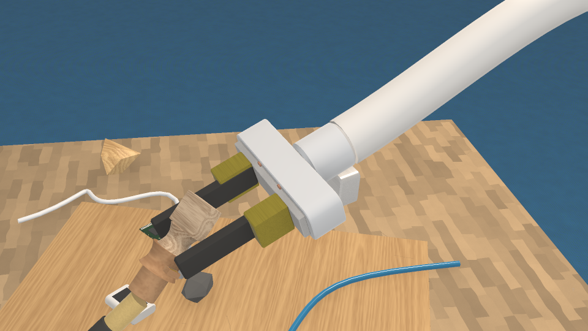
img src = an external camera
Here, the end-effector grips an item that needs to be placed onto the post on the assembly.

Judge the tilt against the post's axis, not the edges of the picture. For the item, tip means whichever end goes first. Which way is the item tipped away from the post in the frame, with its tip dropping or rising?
dropping
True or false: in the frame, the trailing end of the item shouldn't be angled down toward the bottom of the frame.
False
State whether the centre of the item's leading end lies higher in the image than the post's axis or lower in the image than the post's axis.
Higher
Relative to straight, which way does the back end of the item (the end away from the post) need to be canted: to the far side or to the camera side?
Camera side
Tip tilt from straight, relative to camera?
6° toward the camera.
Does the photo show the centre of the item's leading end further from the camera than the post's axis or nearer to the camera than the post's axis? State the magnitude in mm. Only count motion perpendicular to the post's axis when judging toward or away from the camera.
Hard to tell from this view: probably between 5 mm nearer and 6 mm further. A closer look or another angle would help.
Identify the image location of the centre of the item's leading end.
[140, 295]
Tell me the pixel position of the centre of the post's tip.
[139, 299]
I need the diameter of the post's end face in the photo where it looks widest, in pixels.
22
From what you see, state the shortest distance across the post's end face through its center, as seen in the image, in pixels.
7
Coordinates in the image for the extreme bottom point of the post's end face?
[146, 307]
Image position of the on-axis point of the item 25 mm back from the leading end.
[158, 269]
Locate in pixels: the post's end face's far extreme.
[141, 296]
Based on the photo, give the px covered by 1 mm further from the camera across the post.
0.4
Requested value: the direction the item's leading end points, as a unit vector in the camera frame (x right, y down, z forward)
[-0.56, 0.83, -0.08]
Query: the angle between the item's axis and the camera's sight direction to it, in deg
79
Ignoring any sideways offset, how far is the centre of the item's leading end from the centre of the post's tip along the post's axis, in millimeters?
3 mm
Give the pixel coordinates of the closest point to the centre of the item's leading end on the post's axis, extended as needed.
[141, 296]
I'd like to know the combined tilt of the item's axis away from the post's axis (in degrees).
14
